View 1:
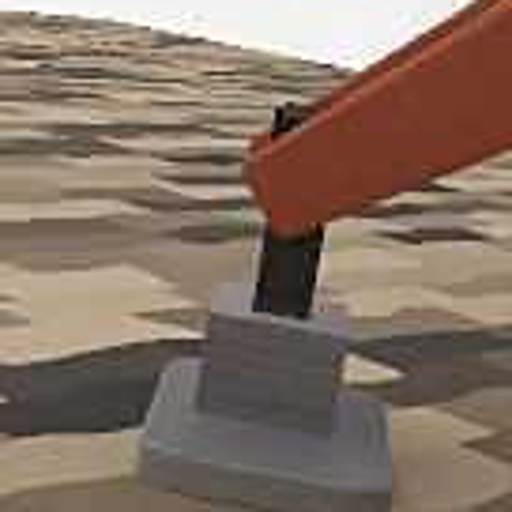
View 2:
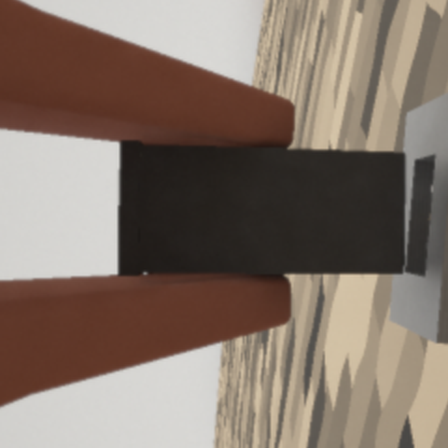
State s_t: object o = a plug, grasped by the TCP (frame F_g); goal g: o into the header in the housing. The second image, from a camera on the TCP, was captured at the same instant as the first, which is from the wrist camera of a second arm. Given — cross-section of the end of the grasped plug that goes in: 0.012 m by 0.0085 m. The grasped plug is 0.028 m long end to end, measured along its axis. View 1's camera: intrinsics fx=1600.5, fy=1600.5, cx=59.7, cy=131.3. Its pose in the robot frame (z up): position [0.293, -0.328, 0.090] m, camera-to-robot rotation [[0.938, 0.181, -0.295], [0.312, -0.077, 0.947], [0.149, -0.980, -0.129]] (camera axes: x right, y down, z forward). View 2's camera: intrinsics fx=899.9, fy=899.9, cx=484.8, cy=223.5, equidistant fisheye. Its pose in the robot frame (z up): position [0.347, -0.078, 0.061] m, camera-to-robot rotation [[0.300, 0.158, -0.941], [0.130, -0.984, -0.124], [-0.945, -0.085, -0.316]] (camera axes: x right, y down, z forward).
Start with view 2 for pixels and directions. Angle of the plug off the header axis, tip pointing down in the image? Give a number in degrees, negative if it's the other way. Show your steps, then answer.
Tip at (396, 213)
20 mm back along its center line: (199, 210)
If it were straight, that would be at (200, 196)
The difference has a component of 14.1 px down in the image
At about 10.17 px/mm, that's 14.1 / 10.17 = 1.4 mm
Its rear end leans asin(1.4 / 20) = 4° that way, so its tip points up in the image
Answer: -4

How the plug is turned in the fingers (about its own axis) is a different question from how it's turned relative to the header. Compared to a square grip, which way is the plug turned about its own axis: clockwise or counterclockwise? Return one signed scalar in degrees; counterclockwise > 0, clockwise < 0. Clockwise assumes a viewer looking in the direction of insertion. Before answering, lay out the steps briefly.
Across its tip, its midline runs from (395, 272) to (397, 155)
Square in the fingers, that would run from (395, 272) to (397, 155)
So it's rolled about 0°
Answer: 0

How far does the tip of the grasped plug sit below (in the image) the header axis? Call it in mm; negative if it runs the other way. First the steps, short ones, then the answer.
Tip at (396, 213), header at (419, 215)
Gap along the axis ≈ 2.4 mm
Pushed straight in, it lands at (419, 215)
Its miss has a component of 0.0 px down in the image
Scale that way ≈ 9.7 px/mm
Offset = 0.0 / 9.7 = 0.0 mm
Answer: 0.0

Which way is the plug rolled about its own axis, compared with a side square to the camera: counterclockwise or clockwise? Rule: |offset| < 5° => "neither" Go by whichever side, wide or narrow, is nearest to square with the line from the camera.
neither
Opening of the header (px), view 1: (281, 307)
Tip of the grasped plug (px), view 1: (283, 291)
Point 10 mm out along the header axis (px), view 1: (292, 243)
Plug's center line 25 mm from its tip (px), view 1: (311, 131)
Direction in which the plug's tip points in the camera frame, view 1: [-0.13, 0.97, 0.20]
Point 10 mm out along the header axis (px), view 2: (323, 207)
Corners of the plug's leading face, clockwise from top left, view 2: (388, 158), (407, 152), (405, 274), (387, 270)
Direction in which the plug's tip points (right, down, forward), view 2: [0.95, 0.02, 0.31]
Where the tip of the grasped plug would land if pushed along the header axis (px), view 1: (281, 307)

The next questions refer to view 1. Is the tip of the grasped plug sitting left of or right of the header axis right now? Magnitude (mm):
0.0 mm
